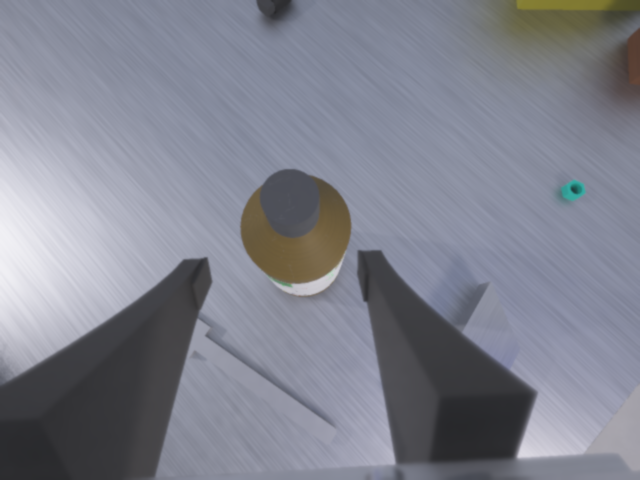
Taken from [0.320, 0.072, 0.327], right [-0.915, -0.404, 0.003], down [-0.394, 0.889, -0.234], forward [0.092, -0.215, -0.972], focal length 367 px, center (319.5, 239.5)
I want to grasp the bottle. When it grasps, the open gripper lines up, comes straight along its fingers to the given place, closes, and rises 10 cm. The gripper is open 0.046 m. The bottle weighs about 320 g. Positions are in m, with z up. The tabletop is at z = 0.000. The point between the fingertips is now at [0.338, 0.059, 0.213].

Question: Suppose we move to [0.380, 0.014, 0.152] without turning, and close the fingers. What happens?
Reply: A finger hits the bottle on the way in.
